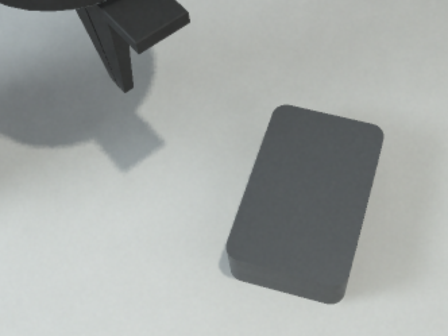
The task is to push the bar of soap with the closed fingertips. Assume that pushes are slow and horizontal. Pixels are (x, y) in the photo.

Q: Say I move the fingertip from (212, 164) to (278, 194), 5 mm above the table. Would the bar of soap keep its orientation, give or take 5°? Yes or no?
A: Yes
